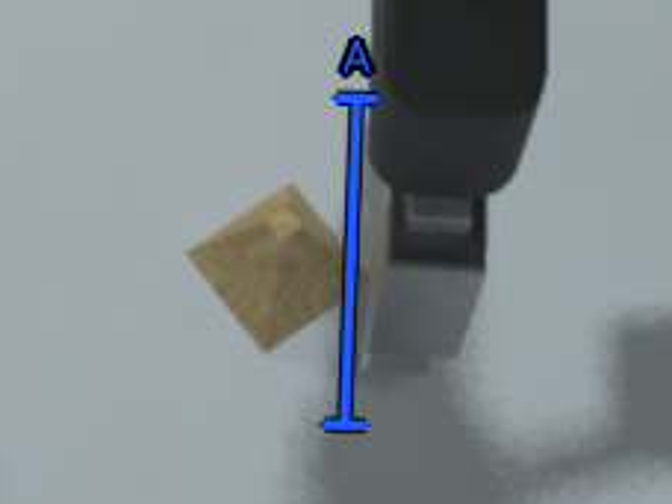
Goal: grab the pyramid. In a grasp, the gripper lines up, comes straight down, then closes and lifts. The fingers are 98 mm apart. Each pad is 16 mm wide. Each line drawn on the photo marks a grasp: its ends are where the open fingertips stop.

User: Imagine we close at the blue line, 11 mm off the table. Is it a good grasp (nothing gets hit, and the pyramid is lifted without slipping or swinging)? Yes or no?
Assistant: No
